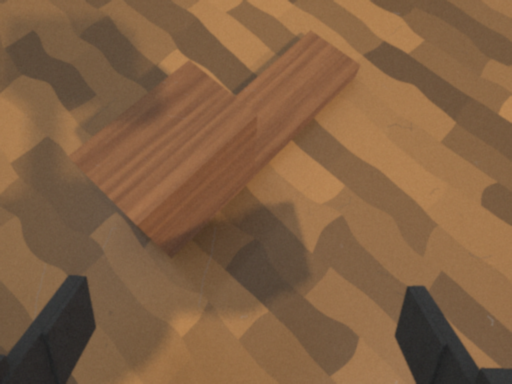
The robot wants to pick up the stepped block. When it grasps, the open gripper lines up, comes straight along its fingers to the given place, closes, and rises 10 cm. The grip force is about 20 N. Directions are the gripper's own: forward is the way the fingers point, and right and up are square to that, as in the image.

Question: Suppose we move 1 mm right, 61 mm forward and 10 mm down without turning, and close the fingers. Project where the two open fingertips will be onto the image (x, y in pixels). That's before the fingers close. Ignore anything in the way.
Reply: (149, 231) and (351, 238)

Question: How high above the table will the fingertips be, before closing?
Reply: 13 mm

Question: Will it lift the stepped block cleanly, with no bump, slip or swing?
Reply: No.

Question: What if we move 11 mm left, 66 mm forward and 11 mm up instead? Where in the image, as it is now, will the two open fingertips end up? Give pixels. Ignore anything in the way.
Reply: (123, 186) and (331, 193)

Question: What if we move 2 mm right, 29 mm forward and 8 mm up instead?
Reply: (125, 234) and (382, 242)
